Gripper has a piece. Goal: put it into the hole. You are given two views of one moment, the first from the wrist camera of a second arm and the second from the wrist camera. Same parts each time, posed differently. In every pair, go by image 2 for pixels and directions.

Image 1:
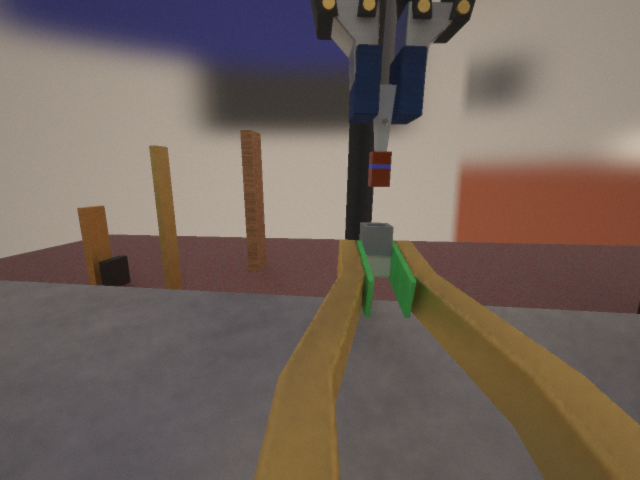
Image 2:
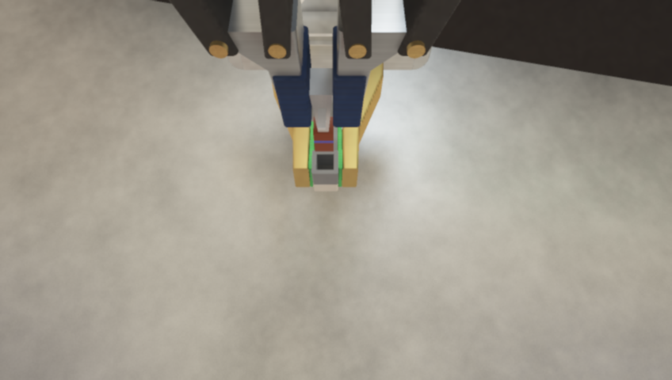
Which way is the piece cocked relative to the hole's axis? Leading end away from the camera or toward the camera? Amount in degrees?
0°
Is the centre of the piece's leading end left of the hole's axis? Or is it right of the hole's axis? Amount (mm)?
0.0 mm
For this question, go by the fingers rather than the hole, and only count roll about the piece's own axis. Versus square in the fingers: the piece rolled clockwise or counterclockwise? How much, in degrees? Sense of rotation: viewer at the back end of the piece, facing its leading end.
0°
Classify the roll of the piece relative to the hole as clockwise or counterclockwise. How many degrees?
0°
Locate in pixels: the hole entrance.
[325, 161]

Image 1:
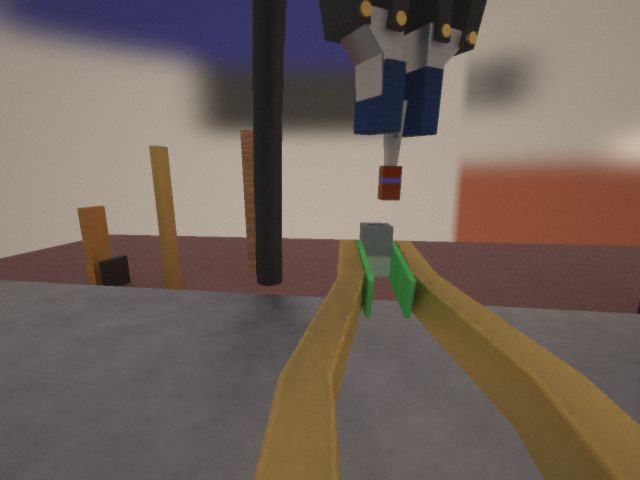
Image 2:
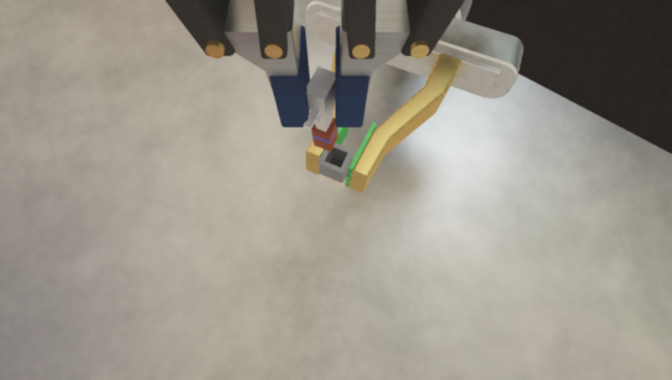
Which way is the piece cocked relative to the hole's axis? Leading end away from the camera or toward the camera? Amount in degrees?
0°
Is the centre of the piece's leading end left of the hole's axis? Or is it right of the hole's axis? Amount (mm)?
left, 4.3 mm
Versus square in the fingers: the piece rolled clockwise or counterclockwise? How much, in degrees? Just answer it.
clockwise, 24°
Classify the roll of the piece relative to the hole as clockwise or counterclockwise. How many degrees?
counterclockwise, 1°
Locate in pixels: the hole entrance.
[336, 156]

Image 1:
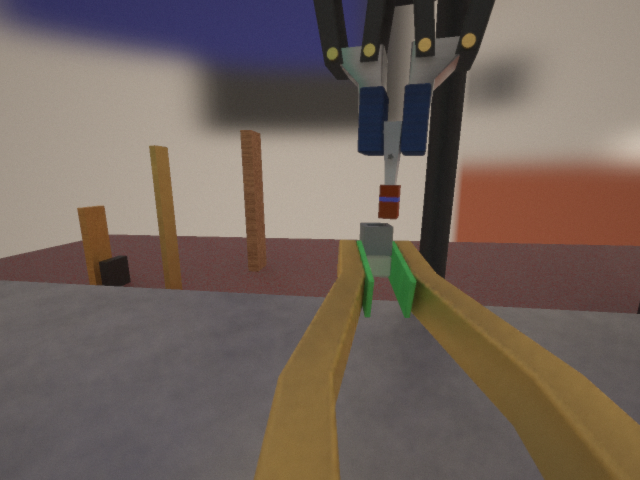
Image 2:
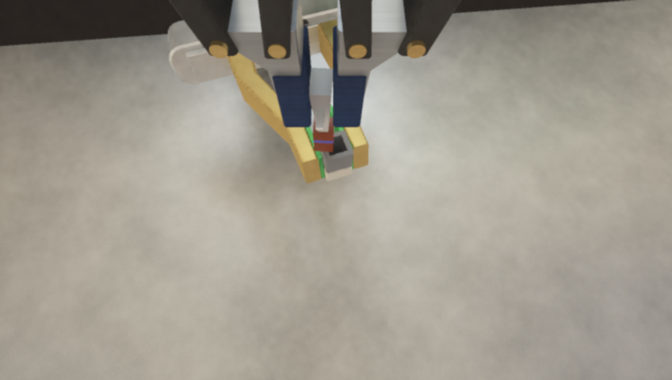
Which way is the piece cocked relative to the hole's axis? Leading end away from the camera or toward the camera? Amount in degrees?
0°
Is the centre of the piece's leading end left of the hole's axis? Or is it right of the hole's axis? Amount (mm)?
left, 5.3 mm
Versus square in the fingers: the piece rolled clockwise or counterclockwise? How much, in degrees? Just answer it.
clockwise, 3°
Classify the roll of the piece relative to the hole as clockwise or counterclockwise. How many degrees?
clockwise, 22°
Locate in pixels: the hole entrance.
[335, 145]

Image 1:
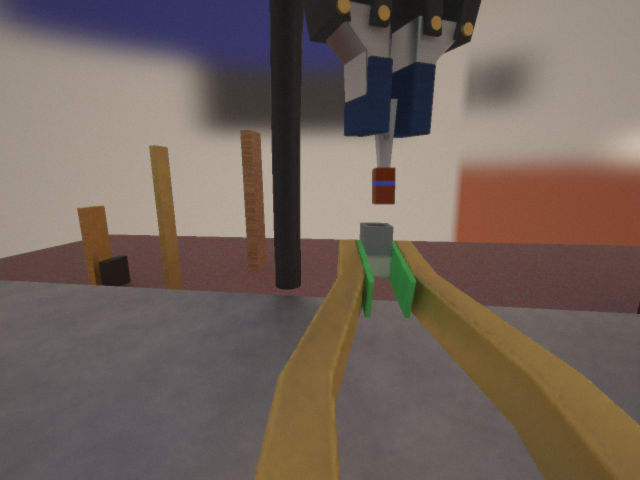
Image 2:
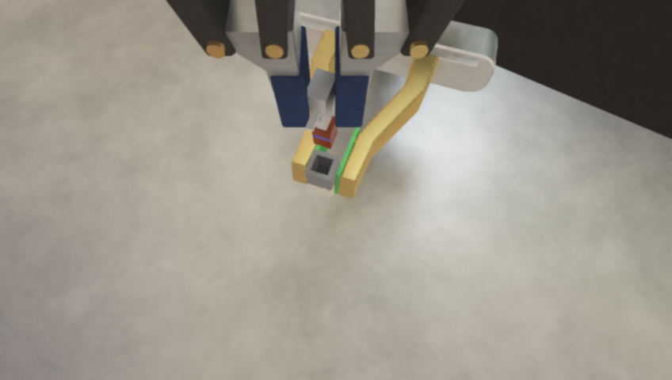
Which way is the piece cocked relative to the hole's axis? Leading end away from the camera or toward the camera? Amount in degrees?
away, 3°
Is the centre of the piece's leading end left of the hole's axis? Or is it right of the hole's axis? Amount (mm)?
right, 3.0 mm
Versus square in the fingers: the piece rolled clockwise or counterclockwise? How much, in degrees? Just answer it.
clockwise, 20°
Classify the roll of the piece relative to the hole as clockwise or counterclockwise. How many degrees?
clockwise, 1°
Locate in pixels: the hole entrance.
[322, 164]

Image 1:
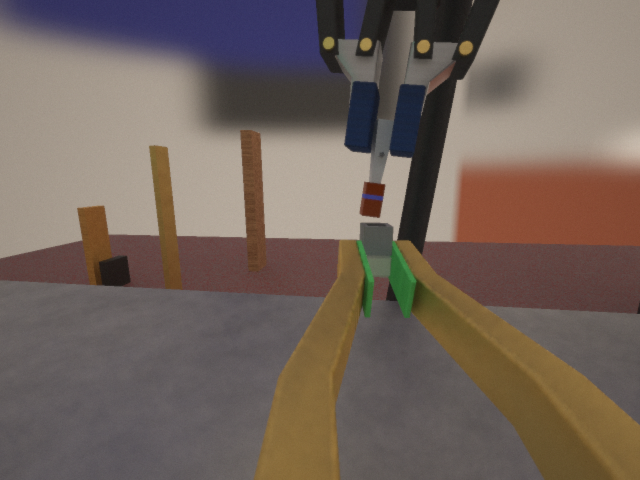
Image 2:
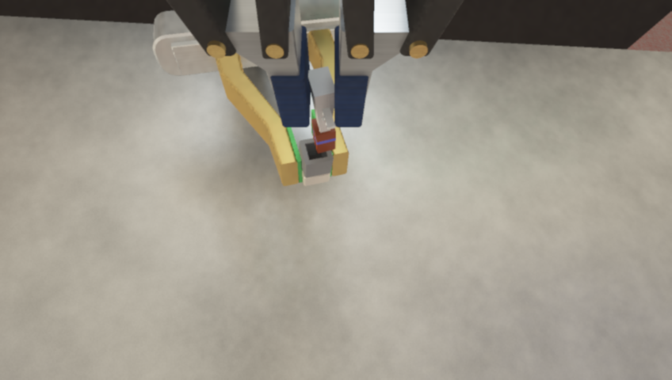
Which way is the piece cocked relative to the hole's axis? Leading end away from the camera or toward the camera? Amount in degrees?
away, 2°
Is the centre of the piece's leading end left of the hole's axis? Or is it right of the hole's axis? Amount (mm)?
right, 3.3 mm
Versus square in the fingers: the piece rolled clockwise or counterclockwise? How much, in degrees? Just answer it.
counterclockwise, 15°
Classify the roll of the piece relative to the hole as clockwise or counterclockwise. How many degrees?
0°
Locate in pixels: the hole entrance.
[316, 150]

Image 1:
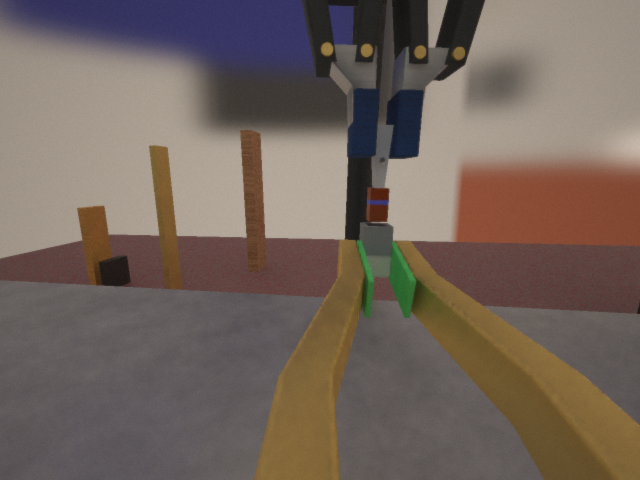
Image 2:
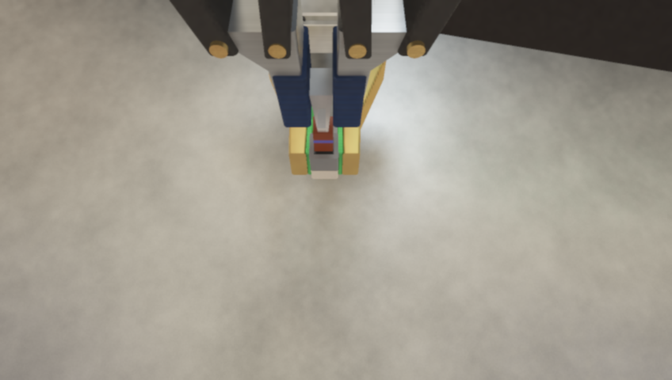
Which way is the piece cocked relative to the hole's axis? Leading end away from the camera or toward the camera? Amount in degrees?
0°
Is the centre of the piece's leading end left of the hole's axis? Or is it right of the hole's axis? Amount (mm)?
0.0 mm
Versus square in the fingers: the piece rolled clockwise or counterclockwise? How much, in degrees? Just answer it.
0°
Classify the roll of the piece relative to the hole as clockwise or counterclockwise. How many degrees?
0°
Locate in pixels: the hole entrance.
[323, 145]
